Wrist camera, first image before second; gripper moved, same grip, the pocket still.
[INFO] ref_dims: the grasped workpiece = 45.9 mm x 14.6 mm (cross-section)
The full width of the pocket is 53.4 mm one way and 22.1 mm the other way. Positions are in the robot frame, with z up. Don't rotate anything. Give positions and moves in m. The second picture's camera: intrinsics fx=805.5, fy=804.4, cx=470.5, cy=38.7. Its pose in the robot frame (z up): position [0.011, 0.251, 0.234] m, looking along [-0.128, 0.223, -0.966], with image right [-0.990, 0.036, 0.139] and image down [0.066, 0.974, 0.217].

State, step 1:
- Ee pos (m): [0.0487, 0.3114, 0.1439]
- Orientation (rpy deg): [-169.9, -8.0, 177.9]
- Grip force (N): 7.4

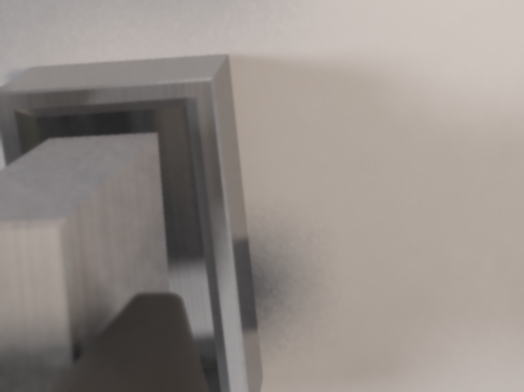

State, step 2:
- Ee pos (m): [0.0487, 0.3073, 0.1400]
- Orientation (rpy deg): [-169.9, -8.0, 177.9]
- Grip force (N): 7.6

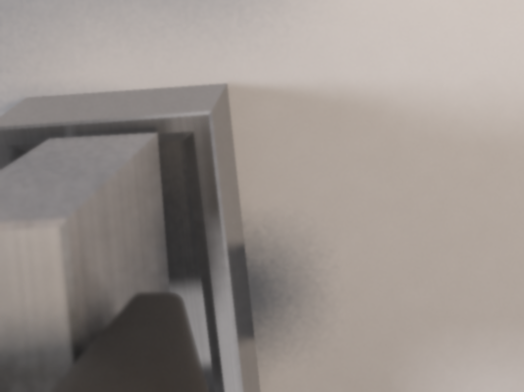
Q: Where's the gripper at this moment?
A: [0.0487, 0.3073, 0.1400]
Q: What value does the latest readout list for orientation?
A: [-169.9, -8.0, 177.9]
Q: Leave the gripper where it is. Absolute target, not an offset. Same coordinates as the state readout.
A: [0.0487, 0.3073, 0.1400]
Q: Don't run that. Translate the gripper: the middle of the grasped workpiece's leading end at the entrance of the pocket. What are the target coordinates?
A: [0.0497, 0.3146, 0.1349]
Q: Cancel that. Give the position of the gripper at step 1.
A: [0.0487, 0.3114, 0.1439]
